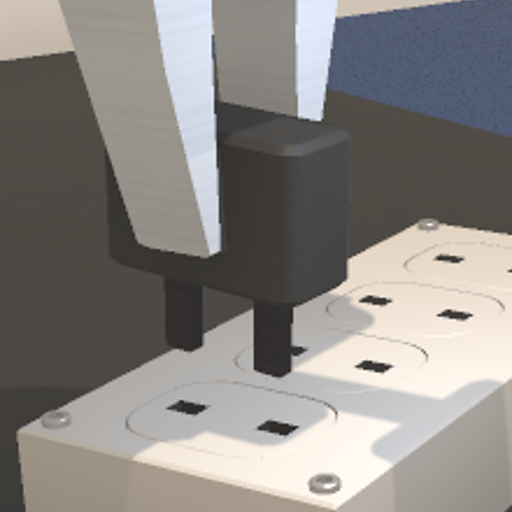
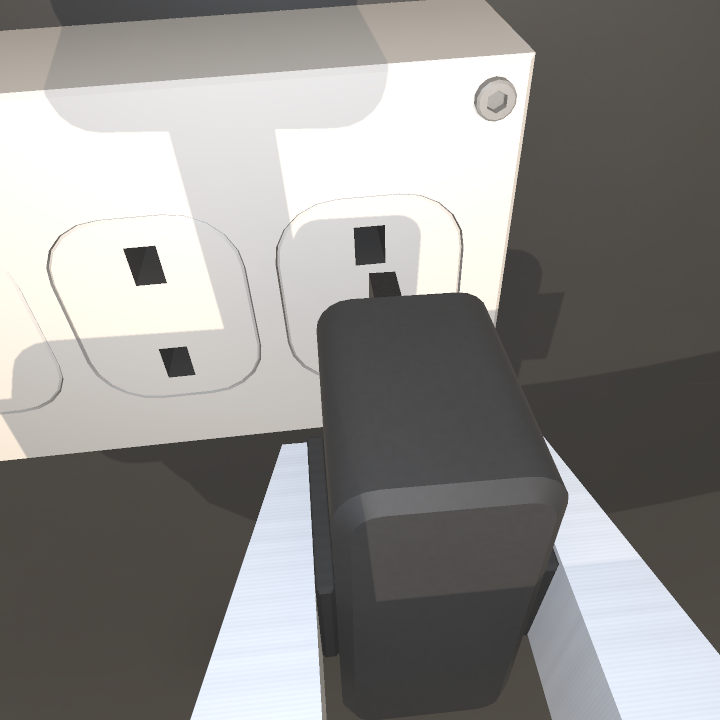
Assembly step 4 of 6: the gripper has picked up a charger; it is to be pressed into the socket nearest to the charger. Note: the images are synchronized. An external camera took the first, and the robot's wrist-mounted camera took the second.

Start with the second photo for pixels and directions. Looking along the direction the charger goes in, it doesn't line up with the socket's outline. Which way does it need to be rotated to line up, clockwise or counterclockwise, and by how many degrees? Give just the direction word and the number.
counterclockwise 2
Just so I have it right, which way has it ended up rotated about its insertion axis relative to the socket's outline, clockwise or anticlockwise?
Clockwise
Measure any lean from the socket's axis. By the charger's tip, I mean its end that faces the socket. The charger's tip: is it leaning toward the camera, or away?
away
